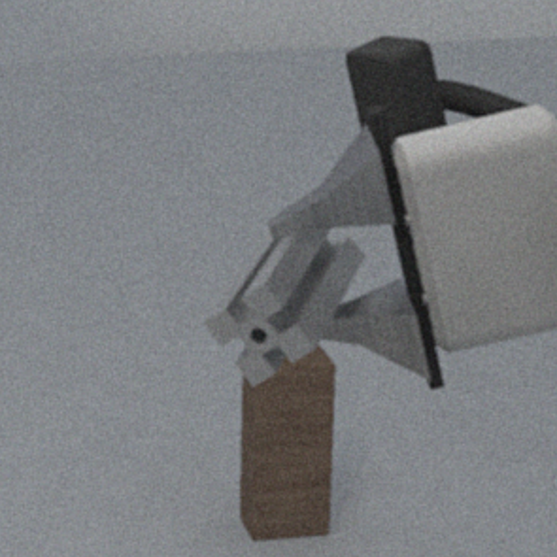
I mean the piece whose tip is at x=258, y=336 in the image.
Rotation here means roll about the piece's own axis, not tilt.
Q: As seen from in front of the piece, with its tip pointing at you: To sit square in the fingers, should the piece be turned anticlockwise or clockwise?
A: clockwise
